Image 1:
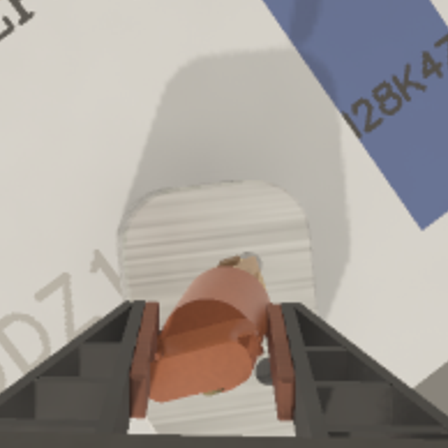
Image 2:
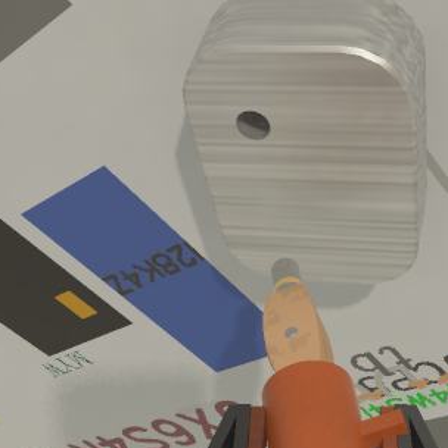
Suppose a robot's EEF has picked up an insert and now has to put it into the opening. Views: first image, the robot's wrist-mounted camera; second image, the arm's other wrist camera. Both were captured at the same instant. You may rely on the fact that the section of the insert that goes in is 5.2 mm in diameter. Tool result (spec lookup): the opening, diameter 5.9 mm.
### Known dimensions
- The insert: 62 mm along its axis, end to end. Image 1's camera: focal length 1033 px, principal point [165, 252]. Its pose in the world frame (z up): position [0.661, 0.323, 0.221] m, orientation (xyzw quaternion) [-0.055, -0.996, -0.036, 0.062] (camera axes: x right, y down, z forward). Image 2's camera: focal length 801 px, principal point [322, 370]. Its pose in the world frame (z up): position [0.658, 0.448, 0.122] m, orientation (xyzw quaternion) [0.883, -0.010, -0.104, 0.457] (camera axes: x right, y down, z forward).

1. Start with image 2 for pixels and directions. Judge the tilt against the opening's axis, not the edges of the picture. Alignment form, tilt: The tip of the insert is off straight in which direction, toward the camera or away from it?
The tip is off straight by 14° away from the camera.
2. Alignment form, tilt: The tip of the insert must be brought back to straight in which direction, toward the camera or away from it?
The tip must be brought back 14° toward the camera.
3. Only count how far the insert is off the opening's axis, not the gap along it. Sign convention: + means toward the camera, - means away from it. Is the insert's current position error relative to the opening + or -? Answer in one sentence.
The error is -.
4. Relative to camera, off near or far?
Far
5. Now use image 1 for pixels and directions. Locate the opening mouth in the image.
[269, 371]
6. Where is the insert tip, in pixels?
[249, 264]
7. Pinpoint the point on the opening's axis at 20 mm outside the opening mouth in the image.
[293, 390]
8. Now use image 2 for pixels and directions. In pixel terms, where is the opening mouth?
[253, 125]
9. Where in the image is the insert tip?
[285, 268]
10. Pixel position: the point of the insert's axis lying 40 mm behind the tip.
[315, 436]
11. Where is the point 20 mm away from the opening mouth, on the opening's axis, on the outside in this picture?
[224, 208]
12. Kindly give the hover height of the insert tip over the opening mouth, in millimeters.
11 mm
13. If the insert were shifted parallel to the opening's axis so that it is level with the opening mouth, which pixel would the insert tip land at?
[296, 227]
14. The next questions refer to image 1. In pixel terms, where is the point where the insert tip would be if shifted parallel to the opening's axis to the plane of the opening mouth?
[238, 260]
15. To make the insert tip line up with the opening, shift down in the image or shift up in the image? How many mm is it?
Down, 23 mm
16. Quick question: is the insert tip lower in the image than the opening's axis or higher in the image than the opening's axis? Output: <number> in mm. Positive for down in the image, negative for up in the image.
-23
